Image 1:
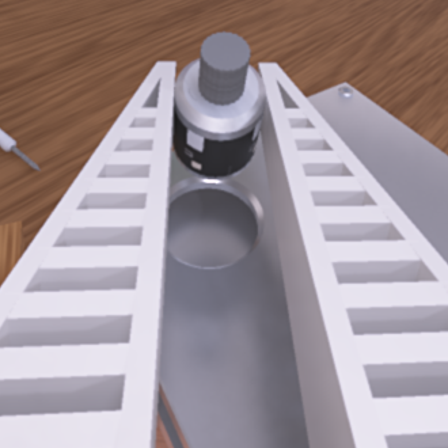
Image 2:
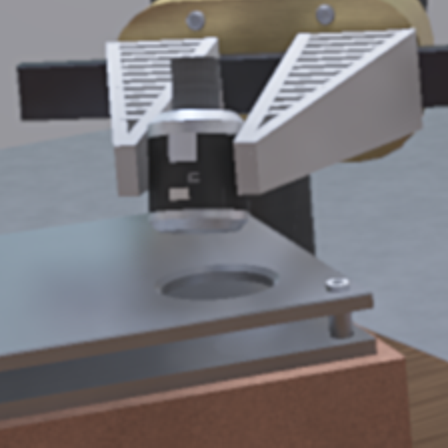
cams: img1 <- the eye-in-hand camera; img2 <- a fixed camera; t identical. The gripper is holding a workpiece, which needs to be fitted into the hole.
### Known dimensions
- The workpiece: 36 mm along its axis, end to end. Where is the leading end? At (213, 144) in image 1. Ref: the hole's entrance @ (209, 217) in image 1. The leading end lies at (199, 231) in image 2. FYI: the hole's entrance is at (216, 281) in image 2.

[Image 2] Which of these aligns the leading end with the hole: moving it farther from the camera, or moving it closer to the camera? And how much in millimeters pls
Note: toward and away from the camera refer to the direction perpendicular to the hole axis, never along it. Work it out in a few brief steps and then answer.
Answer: Image 2: leading end at (199, 231), hole at (216, 281)
Image 1: leading end at (213, 144), hole at (209, 217)
Let g be the gap along the axis, d the offset away from image 2's camera, and s the offset to the right in image 2
s ≈ -2.9 mm
In image 2 it looks 10.5 mm out along the axis: 0.96 g + 0.27 d = 10.5
In image 1 it looks 16.5 mm out along the axis: 0.67 g - 0.71 d - 0.22 s = 16.5
Solving: g = 13.6 mm, d = -9.5 mm
So: farther, 9.5 mm

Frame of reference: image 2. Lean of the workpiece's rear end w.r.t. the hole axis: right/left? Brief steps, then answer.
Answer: Leading end at (199, 231)
30 mm back along its center line: (195, 88)
If it were straight, that would be at (187, 90)
The difference has a component of 7.9 px right
At about 4.69 px/mm, that's 7.9 / 4.69 = 1.7 mm
Its rear end leans asin(1.7 / 30) = 3° that way, so its leading end points left
So: right

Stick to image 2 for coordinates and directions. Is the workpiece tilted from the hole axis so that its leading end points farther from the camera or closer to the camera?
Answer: closer
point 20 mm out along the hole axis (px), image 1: (213, 152)
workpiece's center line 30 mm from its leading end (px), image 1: (223, 69)
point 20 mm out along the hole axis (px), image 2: (209, 190)
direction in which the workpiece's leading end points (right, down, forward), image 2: [0.01, 0.97, -0.26]
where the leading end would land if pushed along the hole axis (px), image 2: (204, 295)
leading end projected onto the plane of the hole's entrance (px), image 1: (211, 185)
